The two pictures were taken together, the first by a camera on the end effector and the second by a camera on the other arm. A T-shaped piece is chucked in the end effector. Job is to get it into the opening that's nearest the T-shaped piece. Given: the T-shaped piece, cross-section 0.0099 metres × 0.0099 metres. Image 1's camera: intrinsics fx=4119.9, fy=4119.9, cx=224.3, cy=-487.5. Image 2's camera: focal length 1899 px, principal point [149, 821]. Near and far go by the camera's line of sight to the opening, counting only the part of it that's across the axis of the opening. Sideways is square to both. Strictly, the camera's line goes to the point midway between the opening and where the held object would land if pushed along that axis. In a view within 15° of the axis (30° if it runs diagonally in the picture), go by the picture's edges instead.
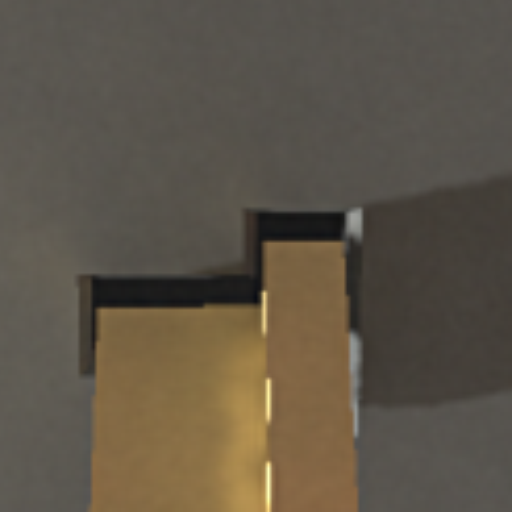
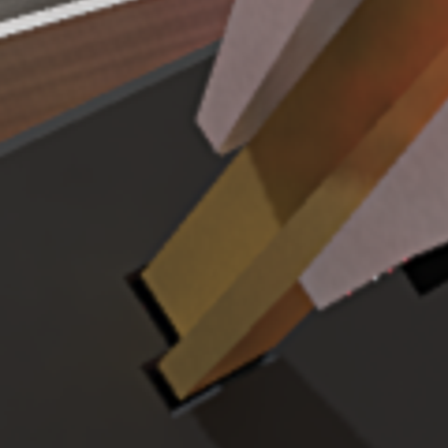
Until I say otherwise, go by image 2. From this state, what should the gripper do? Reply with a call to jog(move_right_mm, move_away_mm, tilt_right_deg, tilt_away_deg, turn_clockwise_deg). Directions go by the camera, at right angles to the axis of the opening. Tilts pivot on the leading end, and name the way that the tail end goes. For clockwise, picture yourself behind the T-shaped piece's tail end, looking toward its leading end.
jog(0.0, 0.0, 0, 0, 0)
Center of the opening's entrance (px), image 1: [219, 326]
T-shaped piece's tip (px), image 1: [220, 342]
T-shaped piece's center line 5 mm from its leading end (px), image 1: [220, 419]
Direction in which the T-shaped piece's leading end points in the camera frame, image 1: [-0.01, -0.42, 0.91]
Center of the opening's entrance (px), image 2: [187, 325]
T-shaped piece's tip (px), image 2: [193, 319]
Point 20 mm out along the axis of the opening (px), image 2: [298, 199]
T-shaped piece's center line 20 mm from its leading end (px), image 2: [306, 193]
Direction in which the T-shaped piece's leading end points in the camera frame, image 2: [-0.37, 0.19, 0.91]
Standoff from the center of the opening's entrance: 1.1 mm
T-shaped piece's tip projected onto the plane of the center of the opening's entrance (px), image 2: [187, 325]
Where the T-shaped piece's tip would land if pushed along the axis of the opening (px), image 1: [220, 326]

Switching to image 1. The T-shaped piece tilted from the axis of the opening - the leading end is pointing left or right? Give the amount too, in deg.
0°
